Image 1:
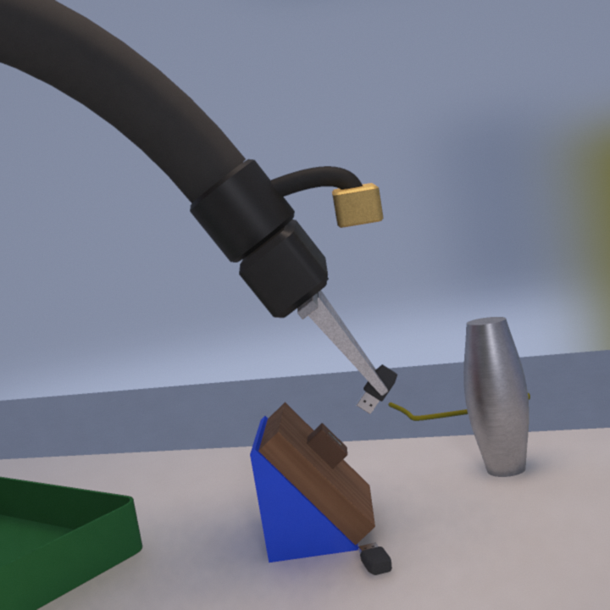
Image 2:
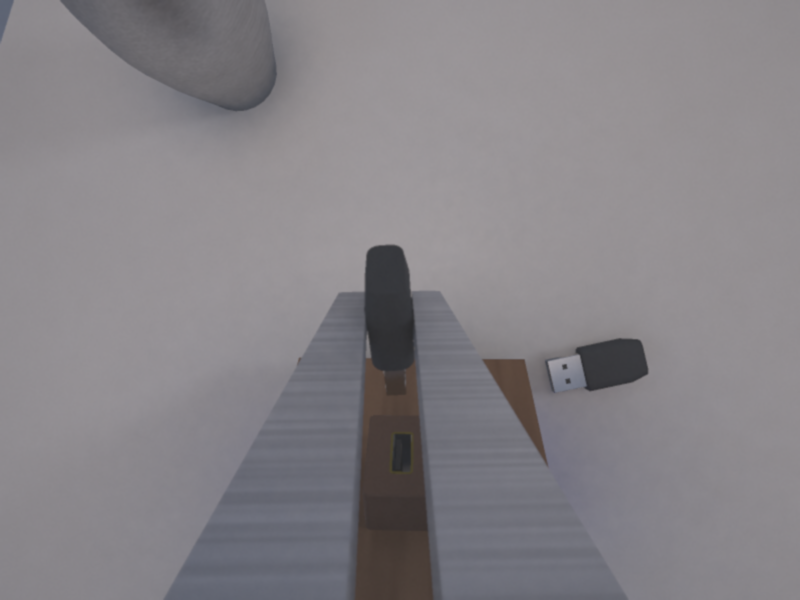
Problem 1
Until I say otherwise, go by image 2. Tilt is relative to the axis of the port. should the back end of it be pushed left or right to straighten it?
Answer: right
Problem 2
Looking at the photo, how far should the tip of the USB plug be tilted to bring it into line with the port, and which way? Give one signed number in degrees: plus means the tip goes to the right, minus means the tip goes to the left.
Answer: -2.0°
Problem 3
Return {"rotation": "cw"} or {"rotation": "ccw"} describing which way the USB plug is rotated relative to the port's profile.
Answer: {"rotation": "ccw"}
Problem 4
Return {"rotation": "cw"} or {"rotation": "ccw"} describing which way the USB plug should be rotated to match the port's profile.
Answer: {"rotation": "cw"}
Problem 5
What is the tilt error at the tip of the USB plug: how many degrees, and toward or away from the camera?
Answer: 11.7° away from the camera
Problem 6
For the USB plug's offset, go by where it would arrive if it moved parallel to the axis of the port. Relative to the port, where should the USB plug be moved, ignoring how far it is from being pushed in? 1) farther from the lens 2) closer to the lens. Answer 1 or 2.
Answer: 1
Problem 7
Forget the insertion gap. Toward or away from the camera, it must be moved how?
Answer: Away from the camera
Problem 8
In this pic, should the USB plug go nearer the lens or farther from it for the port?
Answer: Farther
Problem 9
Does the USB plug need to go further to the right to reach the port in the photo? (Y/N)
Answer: Y
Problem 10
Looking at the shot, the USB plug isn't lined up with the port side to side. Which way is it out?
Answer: Left
